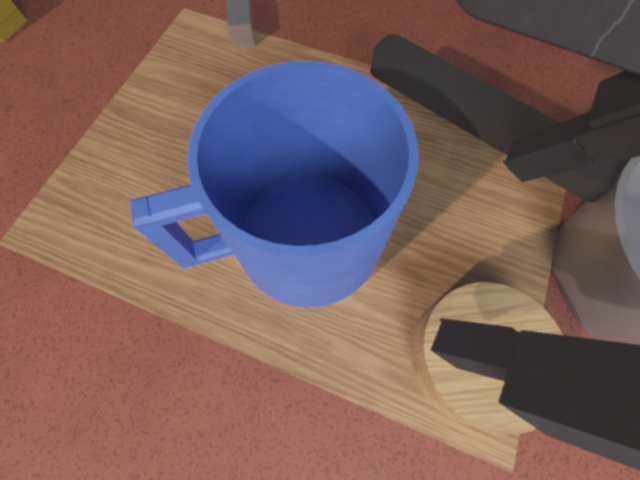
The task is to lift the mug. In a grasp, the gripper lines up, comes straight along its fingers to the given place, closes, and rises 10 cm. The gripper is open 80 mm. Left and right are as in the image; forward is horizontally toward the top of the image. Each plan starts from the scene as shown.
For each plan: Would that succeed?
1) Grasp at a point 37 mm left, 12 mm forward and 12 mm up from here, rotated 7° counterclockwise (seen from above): No
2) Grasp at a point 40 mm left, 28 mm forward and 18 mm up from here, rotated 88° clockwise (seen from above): Yes
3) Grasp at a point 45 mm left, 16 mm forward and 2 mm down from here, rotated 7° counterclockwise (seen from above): No
